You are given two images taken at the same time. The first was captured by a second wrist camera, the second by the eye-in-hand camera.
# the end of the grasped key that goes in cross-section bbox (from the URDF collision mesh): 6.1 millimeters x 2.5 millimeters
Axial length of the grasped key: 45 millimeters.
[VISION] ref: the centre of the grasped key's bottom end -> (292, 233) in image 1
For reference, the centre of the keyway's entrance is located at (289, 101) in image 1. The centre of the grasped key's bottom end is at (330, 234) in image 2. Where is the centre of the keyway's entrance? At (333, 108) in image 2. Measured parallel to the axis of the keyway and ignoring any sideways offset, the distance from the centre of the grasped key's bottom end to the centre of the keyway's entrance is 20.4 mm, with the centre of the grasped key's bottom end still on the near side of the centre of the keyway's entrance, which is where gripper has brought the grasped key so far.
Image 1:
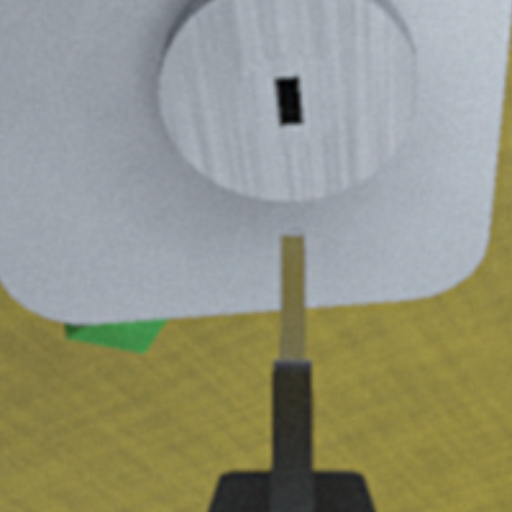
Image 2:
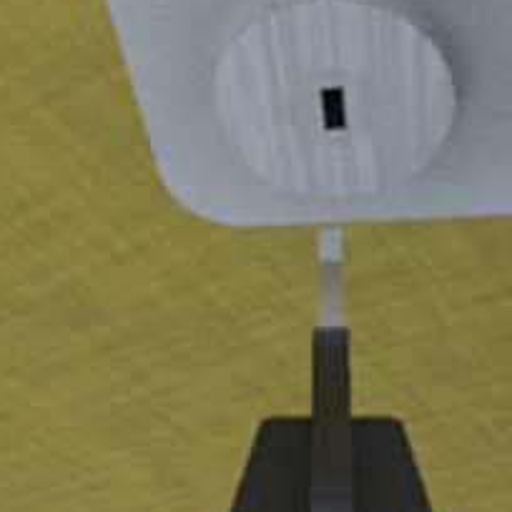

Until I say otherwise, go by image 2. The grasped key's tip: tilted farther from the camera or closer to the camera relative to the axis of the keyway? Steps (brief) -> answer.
Tip at (330, 234)
30 mm back along its center line: (331, 450)
If it were straight, that would be at (323, 462)
The difference has a component of 11.7 px closer to the camera
At about 5.18 px/mm, that's 11.7 / 5.18 = 2.3 mm
Its rear end leans asin(2.3 / 30) = 4° that way, so its tip points farther from the camera
Answer: farther
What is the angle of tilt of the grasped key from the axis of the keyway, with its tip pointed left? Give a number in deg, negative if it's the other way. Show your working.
Tip at (330, 234)
30 mm back along its center line: (331, 450)
If it were straight, that would be at (323, 462)
The difference has a component of 7.4 px right
At about 10.1 px/mm, that's 7.4 / 10.1 = 0.7 mm
Its rear end leans asin(0.7 / 30) = 1° that way, so its tip points left
Answer: 1
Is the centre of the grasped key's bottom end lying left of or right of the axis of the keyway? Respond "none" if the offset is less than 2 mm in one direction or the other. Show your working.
Tip at (330, 234), keyway at (333, 108)
Gap along the axis ≈ 20.4 mm
Pushed straight in, it lands at (334, 108)
Its miss has a component of 0.5 px right
Scale that way ≈ 8.16 px/mm
Offset = 0.5 / 8.16 = 0.1 mm
Answer: none
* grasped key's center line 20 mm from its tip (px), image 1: (292, 395)
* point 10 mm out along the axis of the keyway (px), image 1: (291, 163)
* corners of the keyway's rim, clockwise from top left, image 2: (319, 87), (343, 86), (347, 129), (324, 130)
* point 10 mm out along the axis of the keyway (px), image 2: (331, 168)
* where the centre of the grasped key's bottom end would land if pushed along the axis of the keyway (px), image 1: (288, 102)
